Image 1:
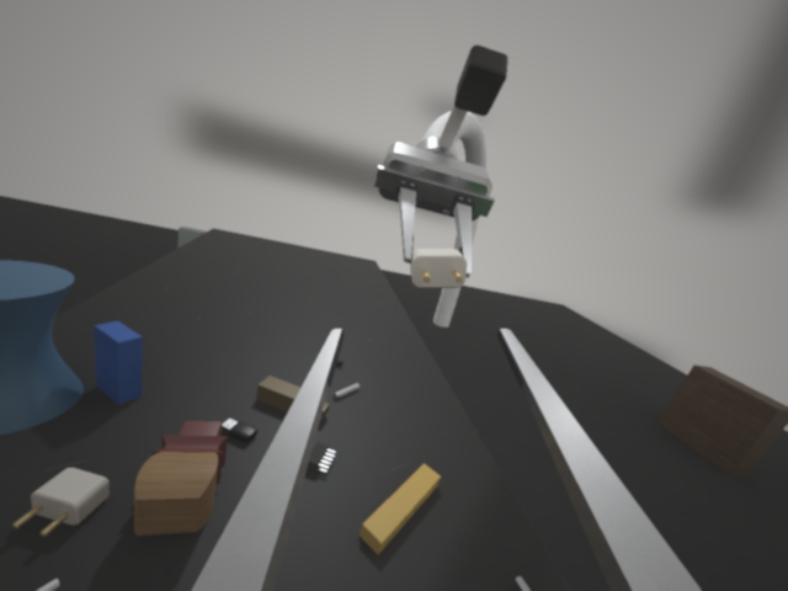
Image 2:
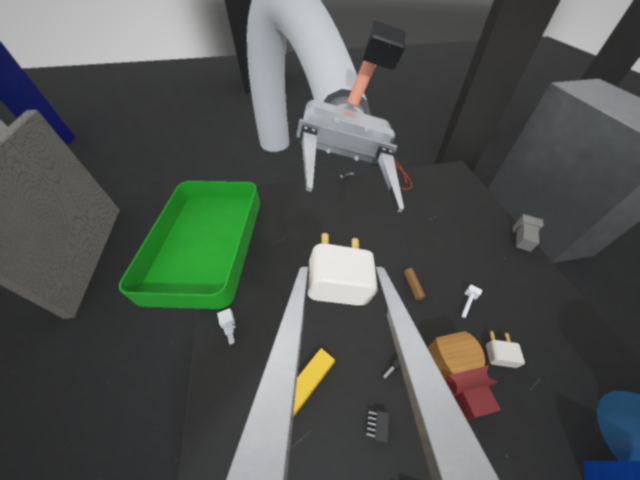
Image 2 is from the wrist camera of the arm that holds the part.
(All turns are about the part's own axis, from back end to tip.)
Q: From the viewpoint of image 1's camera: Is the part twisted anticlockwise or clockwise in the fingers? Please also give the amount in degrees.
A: 14° anticlockwise
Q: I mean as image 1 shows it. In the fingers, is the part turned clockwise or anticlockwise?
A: anticlockwise
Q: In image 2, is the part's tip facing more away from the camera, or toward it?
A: away
